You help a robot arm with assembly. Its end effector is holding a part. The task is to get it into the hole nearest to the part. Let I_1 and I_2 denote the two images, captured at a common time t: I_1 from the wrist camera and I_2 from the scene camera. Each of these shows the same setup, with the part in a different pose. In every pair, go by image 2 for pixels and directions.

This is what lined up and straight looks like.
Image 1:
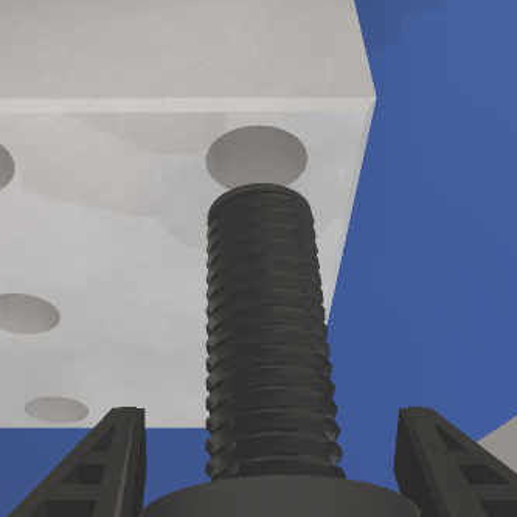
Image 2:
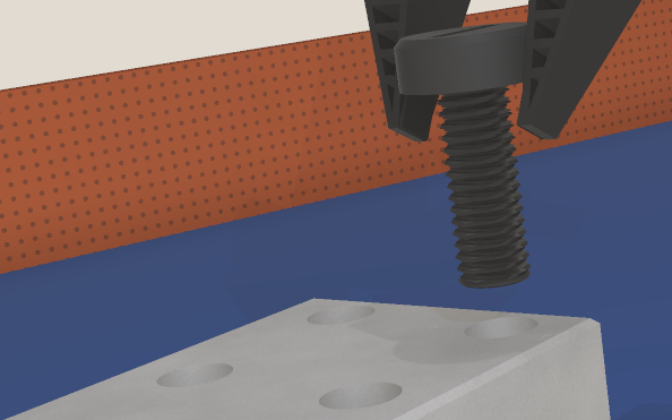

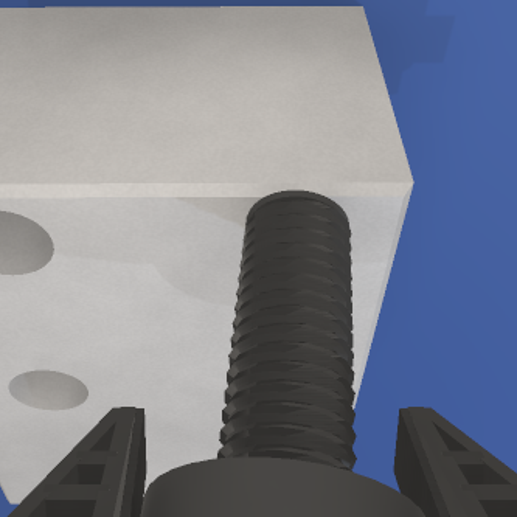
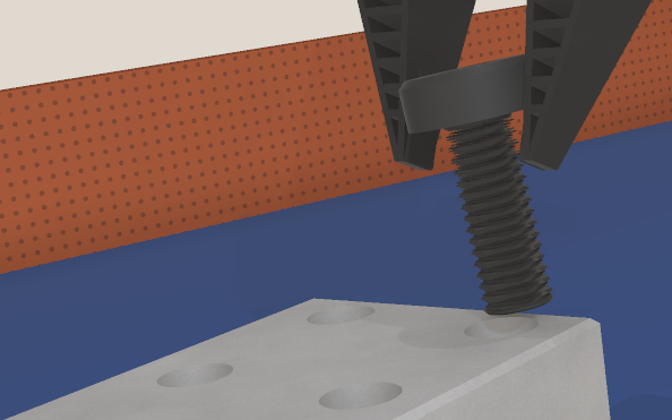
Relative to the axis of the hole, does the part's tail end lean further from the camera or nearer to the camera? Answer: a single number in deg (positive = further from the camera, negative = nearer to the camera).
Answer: 4
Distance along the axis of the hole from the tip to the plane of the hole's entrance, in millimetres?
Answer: 3.3 mm
